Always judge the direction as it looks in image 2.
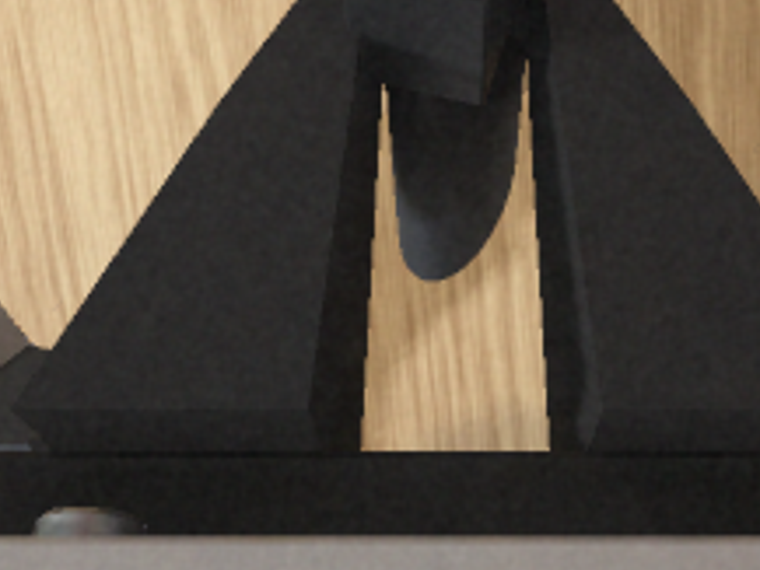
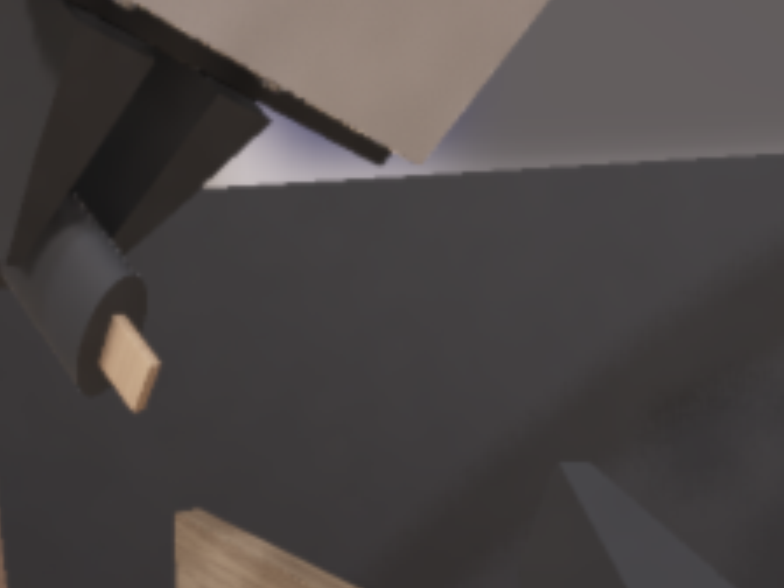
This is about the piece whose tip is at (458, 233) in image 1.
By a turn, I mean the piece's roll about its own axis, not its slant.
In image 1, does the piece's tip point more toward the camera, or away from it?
Away
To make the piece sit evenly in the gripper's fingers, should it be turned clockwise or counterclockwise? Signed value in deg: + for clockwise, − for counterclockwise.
16
